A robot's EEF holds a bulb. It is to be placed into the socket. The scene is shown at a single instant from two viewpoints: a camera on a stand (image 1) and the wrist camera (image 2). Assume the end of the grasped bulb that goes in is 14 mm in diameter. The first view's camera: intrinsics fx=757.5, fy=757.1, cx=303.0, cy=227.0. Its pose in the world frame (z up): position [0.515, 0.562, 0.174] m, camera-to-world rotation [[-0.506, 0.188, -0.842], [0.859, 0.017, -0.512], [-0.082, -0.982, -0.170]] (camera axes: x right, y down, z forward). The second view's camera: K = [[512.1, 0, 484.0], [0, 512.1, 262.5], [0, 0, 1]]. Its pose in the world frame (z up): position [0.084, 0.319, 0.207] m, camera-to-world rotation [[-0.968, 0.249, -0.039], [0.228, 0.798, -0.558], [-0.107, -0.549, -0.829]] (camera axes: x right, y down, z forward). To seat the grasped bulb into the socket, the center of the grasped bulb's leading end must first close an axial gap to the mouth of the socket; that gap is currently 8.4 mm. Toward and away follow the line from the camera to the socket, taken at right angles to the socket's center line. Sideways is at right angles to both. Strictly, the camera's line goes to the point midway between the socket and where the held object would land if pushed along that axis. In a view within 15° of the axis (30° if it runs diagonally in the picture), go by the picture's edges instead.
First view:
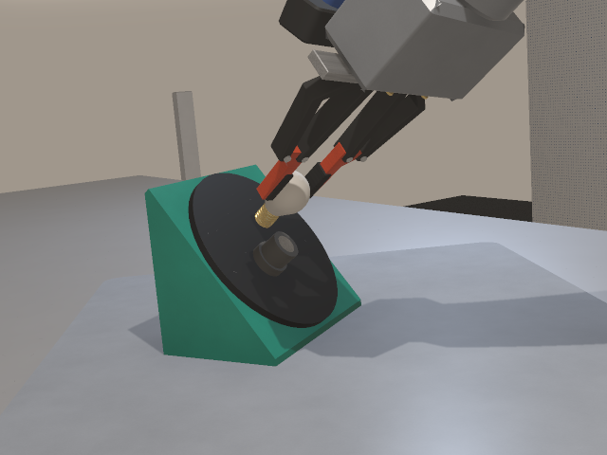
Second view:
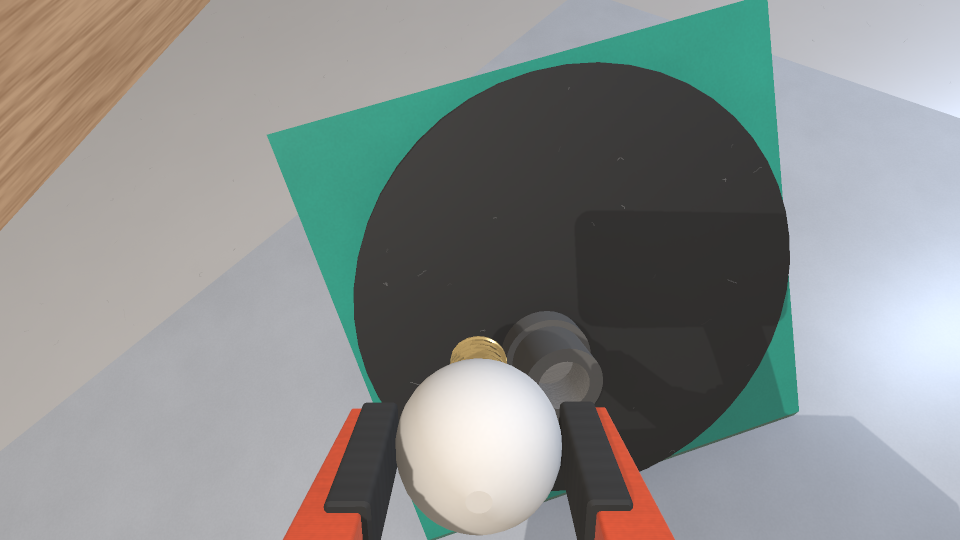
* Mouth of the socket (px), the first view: (286,243)
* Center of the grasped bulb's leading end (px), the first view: (262,220)
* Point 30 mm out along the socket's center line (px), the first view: (313,218)
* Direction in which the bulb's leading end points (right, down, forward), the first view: [-0.56, 0.59, 0.58]
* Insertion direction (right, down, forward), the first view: [-0.65, 0.59, 0.47]
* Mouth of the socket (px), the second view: (564,385)
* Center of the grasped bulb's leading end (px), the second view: (478,360)
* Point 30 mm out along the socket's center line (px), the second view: (606,456)
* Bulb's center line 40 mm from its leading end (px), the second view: (478,473)
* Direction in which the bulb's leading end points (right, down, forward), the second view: [-0.01, -0.29, 0.96]
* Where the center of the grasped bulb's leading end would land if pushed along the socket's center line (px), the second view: (473,345)
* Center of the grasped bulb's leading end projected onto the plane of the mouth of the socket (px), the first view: (255,227)
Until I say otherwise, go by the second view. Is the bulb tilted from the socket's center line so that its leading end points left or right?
Right
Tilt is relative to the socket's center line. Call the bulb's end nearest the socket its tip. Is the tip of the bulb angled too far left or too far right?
Too far right
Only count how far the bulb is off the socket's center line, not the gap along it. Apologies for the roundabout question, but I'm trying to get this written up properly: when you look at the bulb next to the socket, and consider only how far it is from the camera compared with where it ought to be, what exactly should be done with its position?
Move it farther from the camera
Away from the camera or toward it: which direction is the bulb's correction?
Away from the camera.
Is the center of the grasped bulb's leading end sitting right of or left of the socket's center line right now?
Left
